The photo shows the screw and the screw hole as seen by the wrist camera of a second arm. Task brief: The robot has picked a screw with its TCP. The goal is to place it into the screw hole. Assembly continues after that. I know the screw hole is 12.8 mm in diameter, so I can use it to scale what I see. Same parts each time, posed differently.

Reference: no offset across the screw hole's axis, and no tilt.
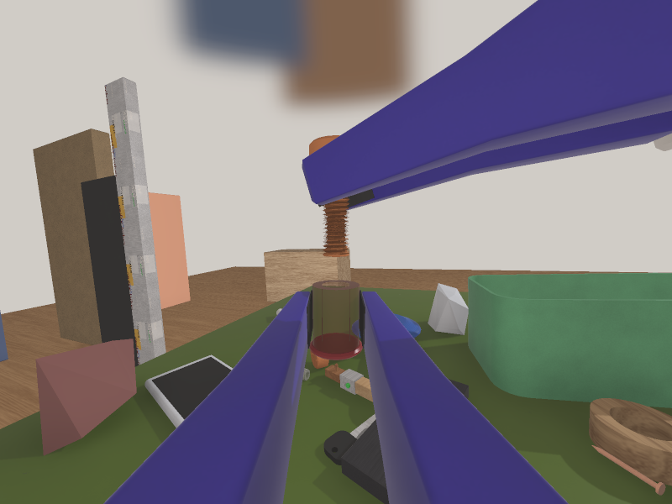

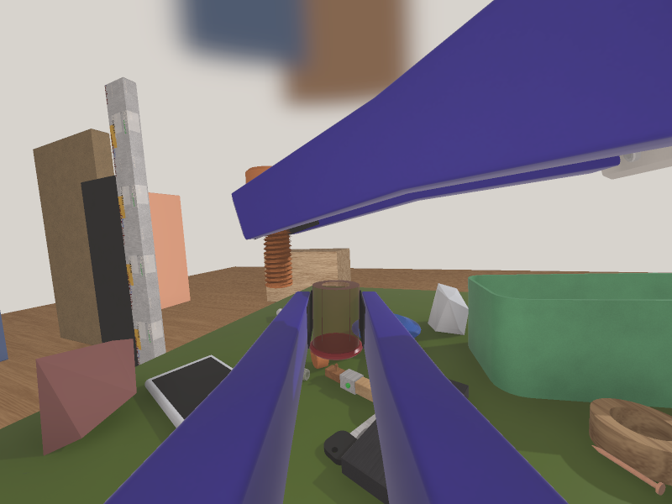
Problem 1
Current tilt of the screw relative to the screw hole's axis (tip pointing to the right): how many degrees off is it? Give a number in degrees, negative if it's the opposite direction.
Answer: 1
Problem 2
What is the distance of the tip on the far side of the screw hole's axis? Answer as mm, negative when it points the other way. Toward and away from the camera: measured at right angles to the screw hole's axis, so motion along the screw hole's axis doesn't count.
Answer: -1.0
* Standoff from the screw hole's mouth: 0.6 mm

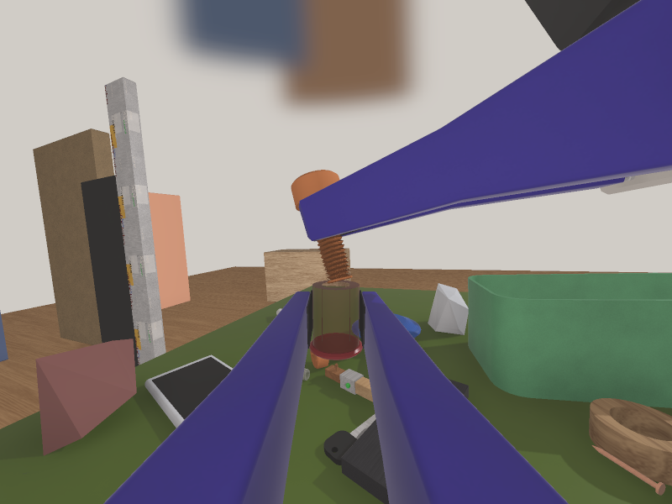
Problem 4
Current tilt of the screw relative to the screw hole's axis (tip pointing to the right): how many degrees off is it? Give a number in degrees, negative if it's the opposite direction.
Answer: 14
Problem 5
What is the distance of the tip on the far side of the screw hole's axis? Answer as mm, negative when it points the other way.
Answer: -0.7
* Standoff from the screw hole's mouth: 1.9 mm

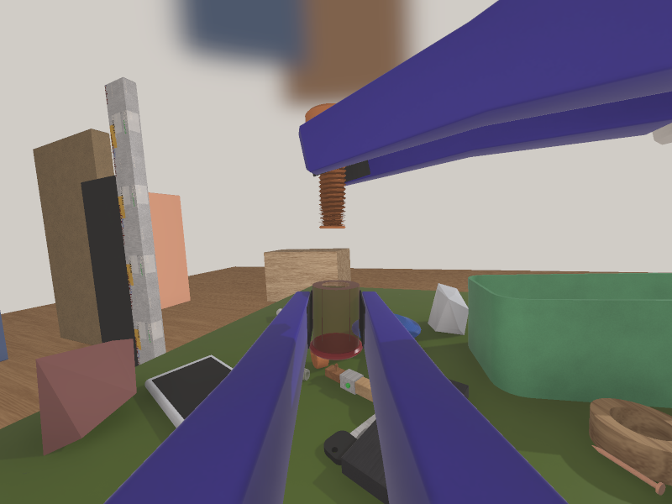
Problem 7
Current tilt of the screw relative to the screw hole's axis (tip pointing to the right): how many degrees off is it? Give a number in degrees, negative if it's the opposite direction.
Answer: 0
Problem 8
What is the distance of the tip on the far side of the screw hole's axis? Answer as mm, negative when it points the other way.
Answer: 0.5
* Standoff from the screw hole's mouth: 24.9 mm

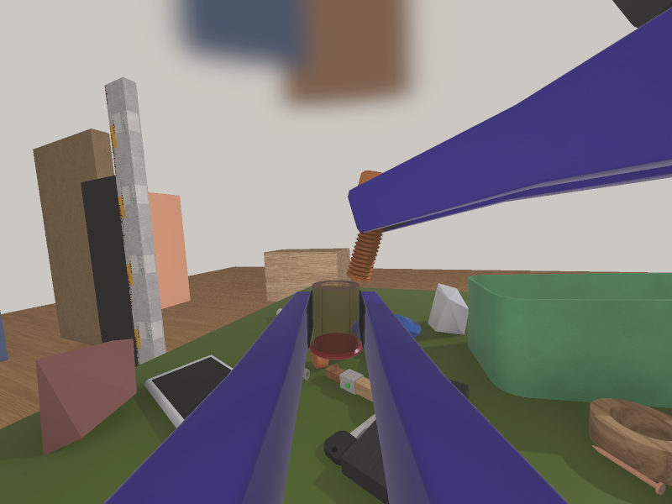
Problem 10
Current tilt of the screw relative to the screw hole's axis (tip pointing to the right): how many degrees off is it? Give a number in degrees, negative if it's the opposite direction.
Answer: -15
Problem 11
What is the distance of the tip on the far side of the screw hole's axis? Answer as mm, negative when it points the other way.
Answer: 8.7
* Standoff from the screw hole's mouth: 1.6 mm

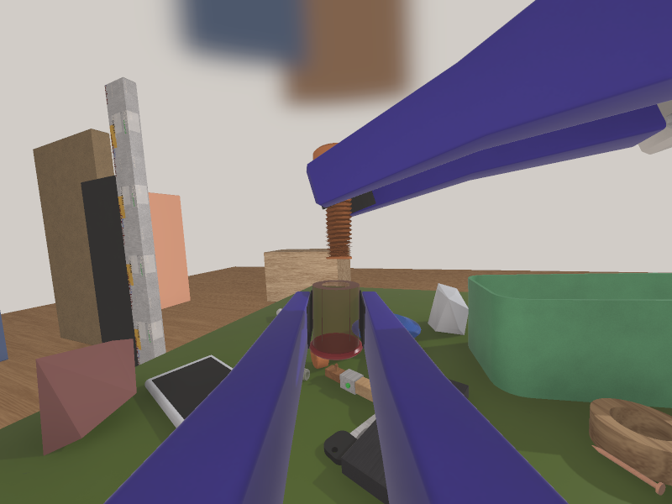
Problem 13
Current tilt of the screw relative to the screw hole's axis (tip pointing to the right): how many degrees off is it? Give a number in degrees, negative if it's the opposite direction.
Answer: 0
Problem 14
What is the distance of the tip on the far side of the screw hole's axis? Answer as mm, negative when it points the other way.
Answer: 0.7
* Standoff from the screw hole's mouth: 11.3 mm

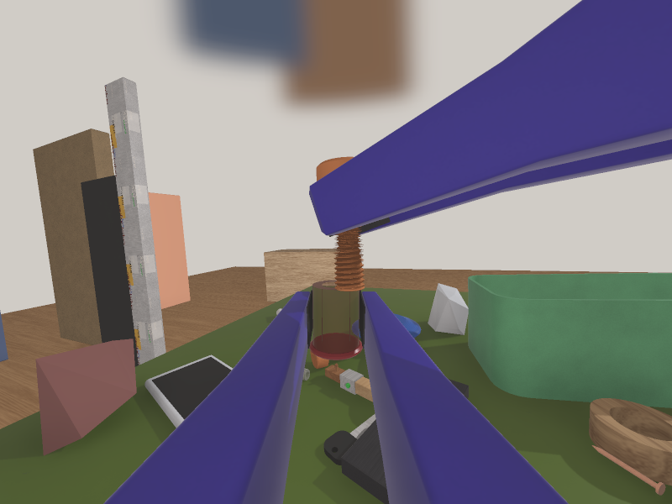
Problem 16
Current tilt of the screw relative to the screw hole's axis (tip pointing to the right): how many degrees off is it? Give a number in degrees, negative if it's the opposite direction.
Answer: 2
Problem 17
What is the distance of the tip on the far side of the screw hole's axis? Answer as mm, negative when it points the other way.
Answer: -13.5
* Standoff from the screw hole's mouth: 1.3 mm

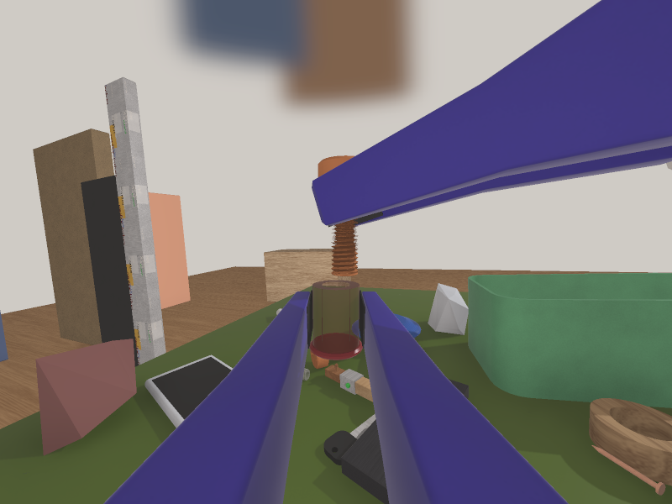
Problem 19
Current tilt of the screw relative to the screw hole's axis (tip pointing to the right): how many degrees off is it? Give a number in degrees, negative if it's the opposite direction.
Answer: 0
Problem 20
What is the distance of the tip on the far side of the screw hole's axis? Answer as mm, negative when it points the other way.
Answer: -1.4
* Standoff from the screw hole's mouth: 5.0 mm
